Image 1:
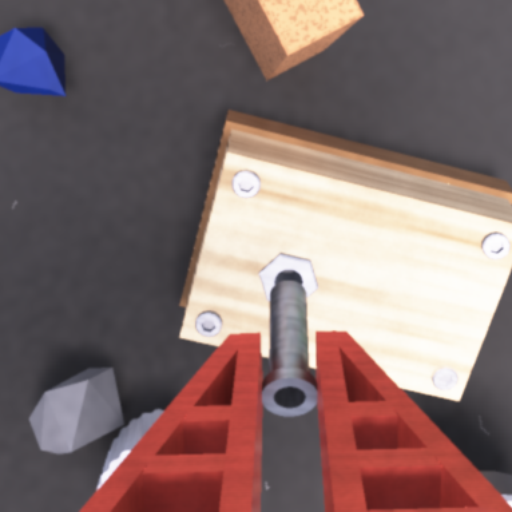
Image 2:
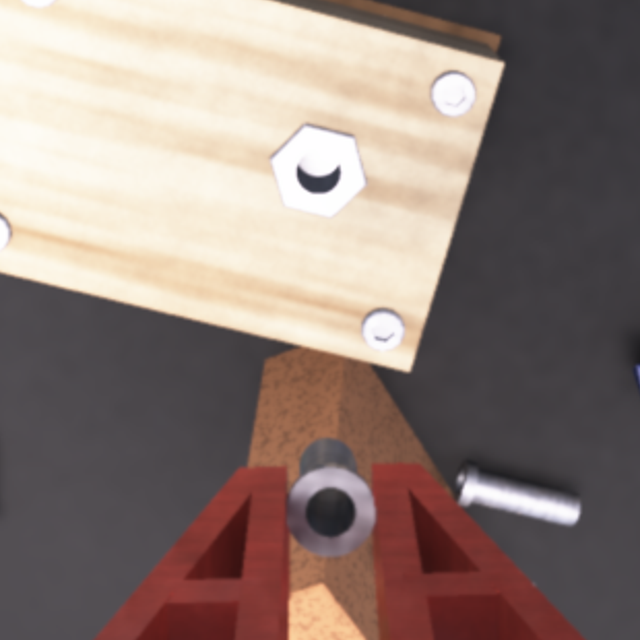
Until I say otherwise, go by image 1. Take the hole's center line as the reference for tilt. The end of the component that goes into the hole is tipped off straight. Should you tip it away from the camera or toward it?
away
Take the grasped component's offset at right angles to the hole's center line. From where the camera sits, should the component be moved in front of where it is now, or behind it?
behind
